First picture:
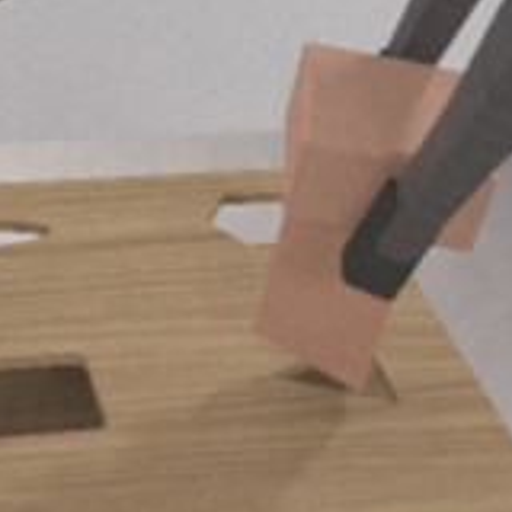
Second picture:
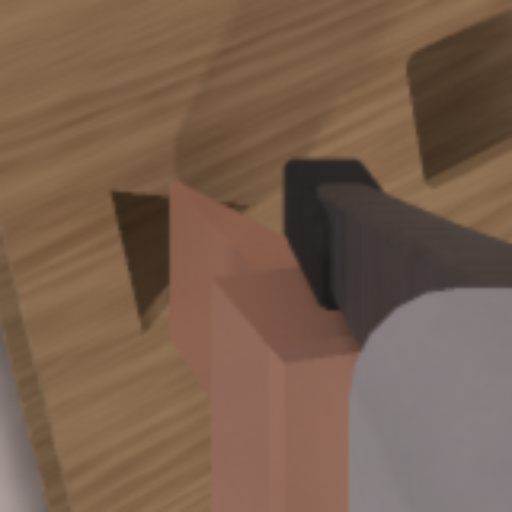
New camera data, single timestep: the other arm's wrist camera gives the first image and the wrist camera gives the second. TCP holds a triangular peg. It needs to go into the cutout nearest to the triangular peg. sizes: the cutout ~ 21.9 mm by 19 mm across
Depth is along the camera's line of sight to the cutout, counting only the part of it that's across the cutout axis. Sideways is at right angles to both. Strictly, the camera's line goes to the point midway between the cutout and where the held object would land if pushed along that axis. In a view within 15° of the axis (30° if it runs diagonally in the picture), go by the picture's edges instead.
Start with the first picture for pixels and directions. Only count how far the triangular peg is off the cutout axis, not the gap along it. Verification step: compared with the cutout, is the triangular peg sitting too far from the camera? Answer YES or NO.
NO
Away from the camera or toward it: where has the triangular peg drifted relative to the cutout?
Toward it
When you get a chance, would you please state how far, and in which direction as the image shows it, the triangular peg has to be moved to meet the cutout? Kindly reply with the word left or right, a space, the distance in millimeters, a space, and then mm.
right 3.7 mm
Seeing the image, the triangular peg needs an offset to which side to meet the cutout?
The right
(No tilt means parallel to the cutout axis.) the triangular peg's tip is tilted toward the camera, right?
no
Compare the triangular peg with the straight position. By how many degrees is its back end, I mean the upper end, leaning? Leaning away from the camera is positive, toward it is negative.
-5°
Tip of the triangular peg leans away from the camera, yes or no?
Yes
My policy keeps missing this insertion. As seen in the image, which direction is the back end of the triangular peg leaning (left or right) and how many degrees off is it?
Right, 8 degrees
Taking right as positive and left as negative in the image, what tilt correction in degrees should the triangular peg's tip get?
8°
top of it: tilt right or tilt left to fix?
left
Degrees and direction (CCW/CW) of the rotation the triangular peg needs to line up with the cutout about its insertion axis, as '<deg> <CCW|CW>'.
15 CCW
